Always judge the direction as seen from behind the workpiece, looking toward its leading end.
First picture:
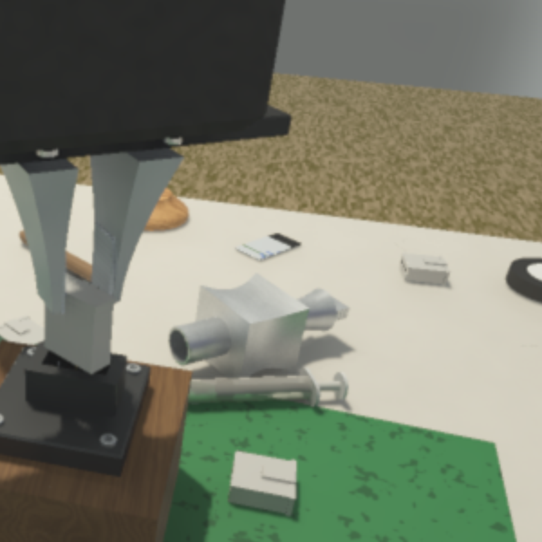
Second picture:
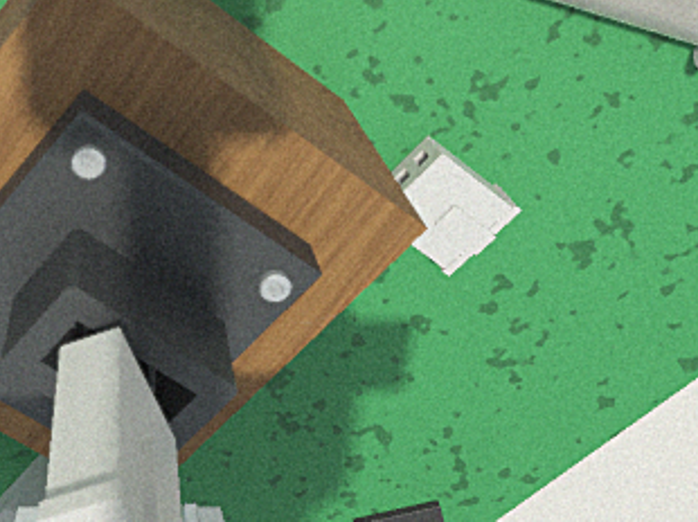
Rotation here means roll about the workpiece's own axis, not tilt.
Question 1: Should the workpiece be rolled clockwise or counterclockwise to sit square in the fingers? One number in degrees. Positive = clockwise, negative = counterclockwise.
22

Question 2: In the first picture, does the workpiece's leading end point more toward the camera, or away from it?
away

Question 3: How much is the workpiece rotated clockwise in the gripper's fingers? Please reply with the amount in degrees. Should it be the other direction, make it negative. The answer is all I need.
-22
